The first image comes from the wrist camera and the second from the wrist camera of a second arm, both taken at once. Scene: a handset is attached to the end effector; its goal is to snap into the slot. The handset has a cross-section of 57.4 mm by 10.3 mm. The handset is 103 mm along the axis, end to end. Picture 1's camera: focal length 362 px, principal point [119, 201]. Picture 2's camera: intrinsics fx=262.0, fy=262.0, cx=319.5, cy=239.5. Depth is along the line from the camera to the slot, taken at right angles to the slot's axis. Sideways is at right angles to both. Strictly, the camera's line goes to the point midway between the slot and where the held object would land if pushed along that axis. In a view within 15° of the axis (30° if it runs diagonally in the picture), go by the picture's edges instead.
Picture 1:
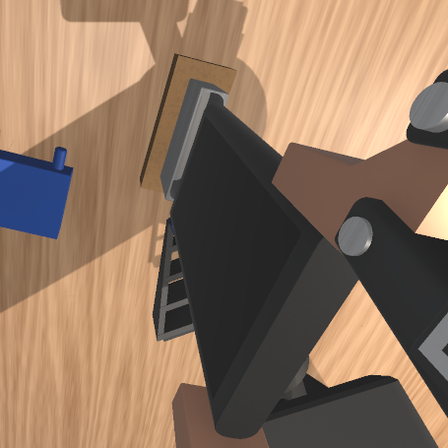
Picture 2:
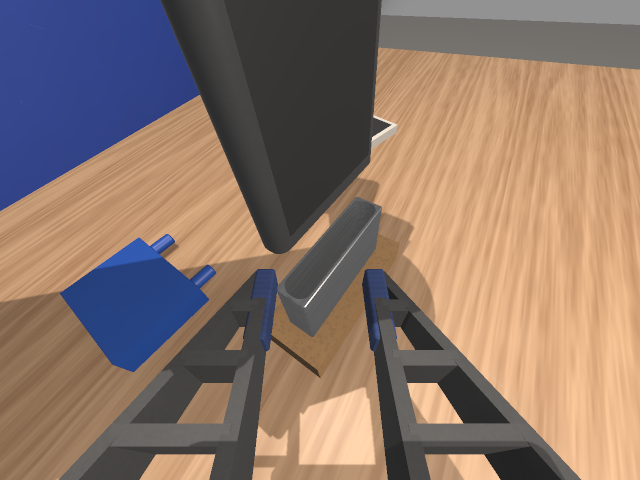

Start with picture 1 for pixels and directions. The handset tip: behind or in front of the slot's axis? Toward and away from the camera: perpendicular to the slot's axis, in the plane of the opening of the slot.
in front

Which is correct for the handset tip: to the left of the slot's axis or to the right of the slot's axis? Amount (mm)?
2.9 mm left

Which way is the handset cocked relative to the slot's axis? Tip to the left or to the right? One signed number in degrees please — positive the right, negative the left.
0.8

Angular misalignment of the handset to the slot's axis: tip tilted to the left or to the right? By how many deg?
0.8° right
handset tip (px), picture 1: [196, 166]
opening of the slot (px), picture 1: [195, 150]
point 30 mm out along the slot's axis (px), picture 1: [207, 171]
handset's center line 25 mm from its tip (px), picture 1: [207, 189]
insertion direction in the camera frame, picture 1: [0.01, -0.43, 0.90]
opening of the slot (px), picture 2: [334, 243]
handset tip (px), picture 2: [322, 196]
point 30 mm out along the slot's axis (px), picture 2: [331, 189]
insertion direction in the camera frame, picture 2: [0.07, 0.62, 0.78]
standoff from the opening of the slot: 25.4 mm
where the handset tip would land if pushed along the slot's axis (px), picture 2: [326, 240]
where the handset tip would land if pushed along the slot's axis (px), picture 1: [188, 149]
